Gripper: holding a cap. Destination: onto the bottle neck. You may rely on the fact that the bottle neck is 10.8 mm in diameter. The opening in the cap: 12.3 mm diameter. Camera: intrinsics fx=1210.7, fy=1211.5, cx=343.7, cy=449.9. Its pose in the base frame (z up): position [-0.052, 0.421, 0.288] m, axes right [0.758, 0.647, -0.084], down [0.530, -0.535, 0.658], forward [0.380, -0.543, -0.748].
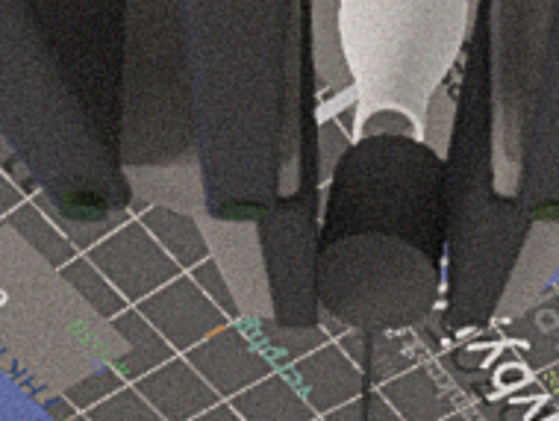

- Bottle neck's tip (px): (388, 135)
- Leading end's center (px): (391, 183)
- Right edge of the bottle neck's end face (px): (423, 139)
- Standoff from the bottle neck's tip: 20 mm
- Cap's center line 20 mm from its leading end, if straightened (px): (382, 262)
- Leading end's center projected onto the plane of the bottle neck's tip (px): (399, 116)

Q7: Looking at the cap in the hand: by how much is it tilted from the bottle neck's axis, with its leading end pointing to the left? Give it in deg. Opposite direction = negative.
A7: -2

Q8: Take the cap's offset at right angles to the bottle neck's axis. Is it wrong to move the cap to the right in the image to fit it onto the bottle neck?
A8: Yes

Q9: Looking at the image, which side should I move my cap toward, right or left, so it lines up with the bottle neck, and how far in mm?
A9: Left, 1 mm

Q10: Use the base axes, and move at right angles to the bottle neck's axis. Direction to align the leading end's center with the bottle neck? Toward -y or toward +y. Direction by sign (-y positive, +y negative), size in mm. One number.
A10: 3

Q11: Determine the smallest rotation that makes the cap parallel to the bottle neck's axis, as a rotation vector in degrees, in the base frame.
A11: [-8, -3, 0]

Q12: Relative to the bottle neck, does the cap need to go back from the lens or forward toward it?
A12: Back from the lens, 3 mm.

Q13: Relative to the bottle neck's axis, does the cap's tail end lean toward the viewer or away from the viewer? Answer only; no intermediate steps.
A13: Away

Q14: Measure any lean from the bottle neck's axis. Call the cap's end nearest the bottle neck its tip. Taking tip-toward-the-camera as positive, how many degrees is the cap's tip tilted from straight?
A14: 8 degrees

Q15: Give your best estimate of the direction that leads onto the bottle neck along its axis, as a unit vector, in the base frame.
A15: [0.00, 0.00, -1.00]
